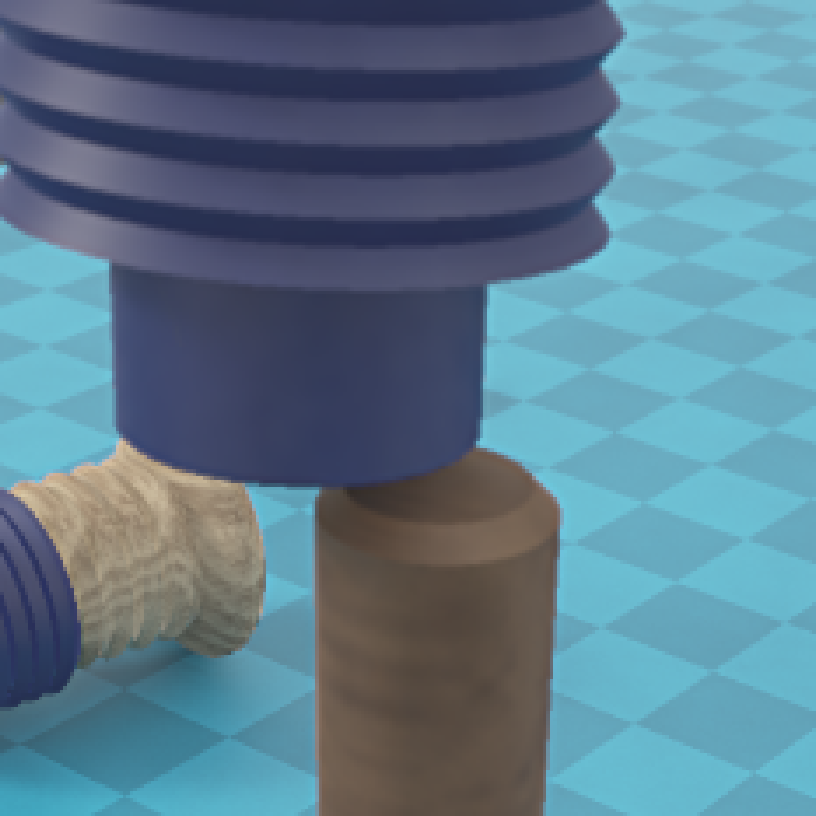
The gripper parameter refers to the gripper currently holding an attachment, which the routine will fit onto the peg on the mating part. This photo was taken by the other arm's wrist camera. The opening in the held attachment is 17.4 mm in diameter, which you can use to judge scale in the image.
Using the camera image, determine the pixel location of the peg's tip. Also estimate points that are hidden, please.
(438, 482)
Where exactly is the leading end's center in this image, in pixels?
(299, 426)
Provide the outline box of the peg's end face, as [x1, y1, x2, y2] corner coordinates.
[342, 442, 534, 524]
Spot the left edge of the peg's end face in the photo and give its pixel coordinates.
(342, 480)
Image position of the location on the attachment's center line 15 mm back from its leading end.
(300, 193)
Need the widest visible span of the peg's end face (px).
192 px
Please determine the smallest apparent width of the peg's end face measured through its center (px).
82 px
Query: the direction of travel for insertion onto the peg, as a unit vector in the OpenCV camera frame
[-0.04, 0.80, 0.60]
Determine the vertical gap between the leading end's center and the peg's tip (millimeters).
2.7 mm
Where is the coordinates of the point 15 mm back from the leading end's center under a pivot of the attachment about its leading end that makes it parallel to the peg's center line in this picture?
(295, 199)
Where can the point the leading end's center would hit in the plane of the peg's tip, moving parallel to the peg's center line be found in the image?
(299, 465)
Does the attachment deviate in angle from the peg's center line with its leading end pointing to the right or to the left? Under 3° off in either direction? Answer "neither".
neither
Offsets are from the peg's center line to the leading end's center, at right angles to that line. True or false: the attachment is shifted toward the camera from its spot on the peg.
False
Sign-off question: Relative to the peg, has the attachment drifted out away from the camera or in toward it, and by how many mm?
Out away from the camera, 2.2 mm
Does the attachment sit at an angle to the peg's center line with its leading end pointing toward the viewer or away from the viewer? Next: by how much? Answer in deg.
Toward, 5°
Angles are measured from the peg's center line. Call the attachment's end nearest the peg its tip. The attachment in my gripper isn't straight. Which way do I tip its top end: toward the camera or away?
Toward the camera.
